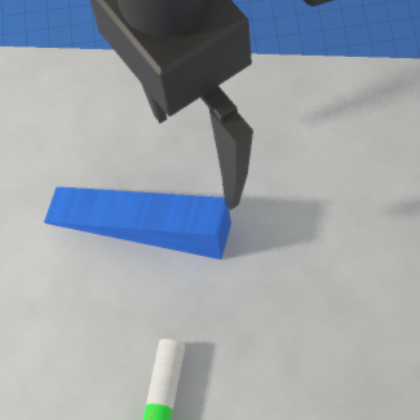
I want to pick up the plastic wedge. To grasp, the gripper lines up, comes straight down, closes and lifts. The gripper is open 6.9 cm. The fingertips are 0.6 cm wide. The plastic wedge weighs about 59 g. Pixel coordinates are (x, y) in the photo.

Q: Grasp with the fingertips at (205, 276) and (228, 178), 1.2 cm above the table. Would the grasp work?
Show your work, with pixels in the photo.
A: Way in: clear.
The fingers overlap it by 2.6 cm from their tips.
Width at the pads: 2.5 cm
Once gripped, the pads press on it head-on.
Weight: about 59 g
Center of mass: (160, 220), 3.6 cm horizontally from the middle of where it's gripped
The pads can hold that.
Answer: Yes.
